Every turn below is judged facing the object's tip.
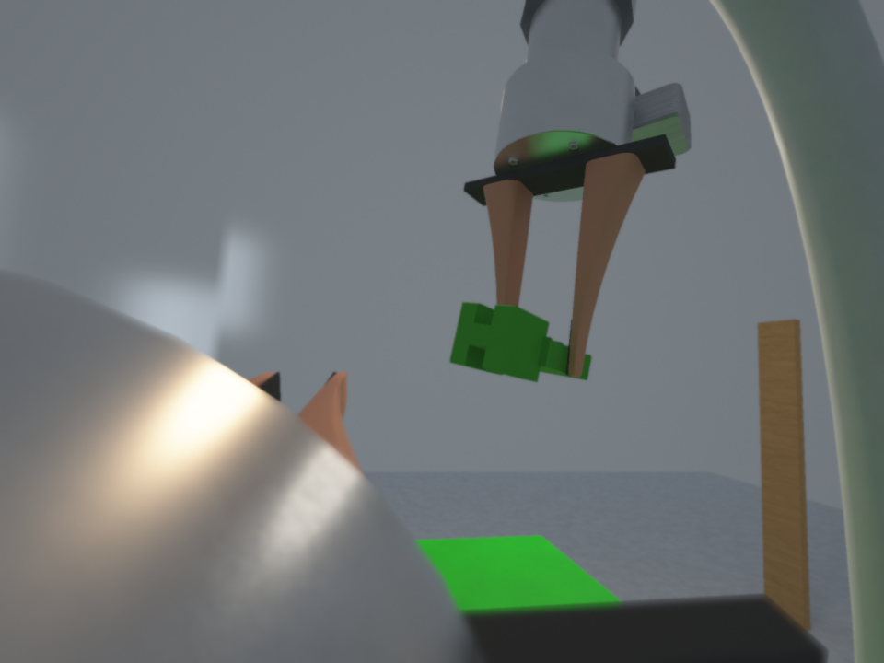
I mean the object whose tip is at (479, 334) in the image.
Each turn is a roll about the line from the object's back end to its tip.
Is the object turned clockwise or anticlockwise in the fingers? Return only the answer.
Clockwise
